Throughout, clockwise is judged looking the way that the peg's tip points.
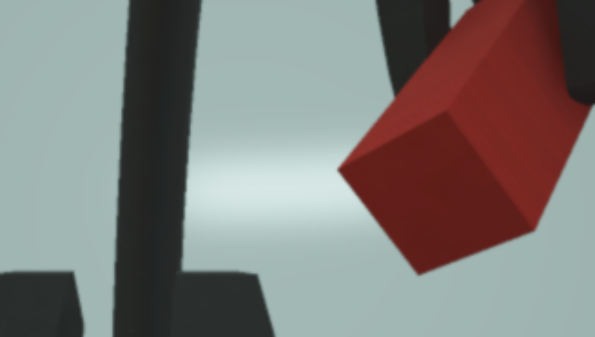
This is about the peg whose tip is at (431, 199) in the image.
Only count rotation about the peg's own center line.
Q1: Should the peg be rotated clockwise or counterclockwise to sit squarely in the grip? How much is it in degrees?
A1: 13° counterclockwise
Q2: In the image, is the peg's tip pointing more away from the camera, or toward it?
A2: toward
